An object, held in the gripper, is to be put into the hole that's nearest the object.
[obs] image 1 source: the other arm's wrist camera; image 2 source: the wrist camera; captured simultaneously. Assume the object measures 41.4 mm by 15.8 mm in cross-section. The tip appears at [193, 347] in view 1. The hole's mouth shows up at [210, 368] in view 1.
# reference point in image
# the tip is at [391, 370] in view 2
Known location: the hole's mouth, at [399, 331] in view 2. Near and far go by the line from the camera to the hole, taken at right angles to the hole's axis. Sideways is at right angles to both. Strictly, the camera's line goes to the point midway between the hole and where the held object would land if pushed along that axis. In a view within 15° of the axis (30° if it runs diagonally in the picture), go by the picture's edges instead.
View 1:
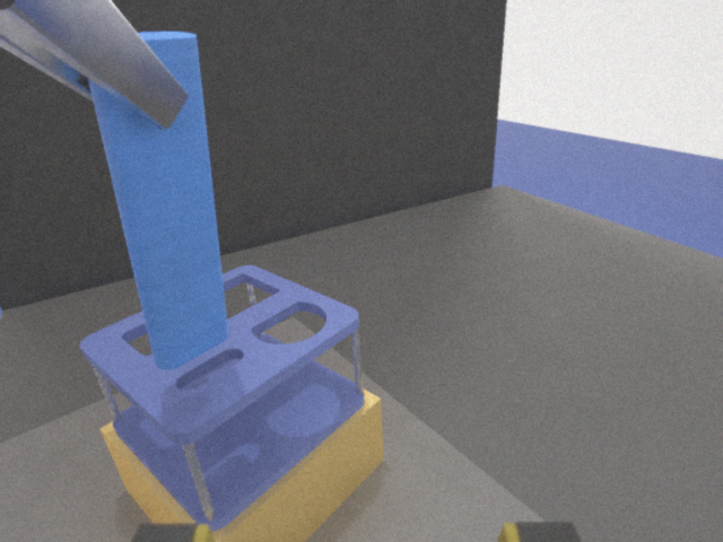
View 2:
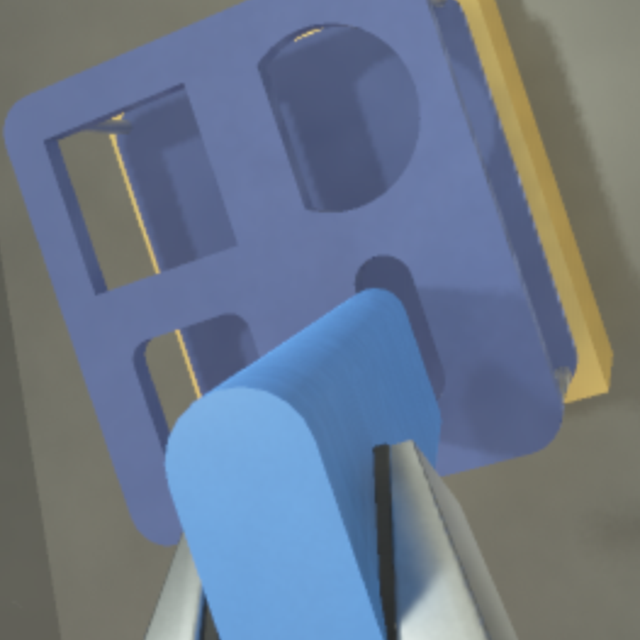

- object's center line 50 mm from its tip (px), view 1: [180, 269]
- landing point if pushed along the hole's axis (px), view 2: [408, 355]
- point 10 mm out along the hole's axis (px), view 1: [207, 354]
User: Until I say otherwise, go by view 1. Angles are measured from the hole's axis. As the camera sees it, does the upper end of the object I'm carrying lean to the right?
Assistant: Yes
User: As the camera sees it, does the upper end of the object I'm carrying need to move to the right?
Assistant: No
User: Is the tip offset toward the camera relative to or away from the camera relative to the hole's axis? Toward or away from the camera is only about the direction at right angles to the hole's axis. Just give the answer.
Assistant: toward
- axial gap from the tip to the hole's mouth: 19.1 mm
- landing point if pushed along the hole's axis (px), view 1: [200, 374]
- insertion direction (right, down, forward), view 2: [0.29, -0.10, 0.95]
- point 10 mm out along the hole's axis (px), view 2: [390, 338]
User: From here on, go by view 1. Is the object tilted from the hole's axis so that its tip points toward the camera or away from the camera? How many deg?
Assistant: away, 9°
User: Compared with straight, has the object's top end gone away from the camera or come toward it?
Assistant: Toward
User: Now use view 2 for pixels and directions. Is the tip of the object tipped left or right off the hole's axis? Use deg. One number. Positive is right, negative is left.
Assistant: -9
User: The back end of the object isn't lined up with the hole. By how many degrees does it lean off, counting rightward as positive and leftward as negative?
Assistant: +9°
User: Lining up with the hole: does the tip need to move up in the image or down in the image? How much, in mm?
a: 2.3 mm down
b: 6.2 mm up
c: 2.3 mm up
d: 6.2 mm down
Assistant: b
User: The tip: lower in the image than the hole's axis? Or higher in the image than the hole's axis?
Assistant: lower
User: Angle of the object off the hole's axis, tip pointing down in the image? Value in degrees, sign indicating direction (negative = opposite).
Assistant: 4
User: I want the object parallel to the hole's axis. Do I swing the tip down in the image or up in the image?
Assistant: up
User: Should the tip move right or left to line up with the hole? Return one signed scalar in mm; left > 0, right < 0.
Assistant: 2.4
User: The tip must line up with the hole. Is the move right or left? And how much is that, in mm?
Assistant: left, 2.4 mm
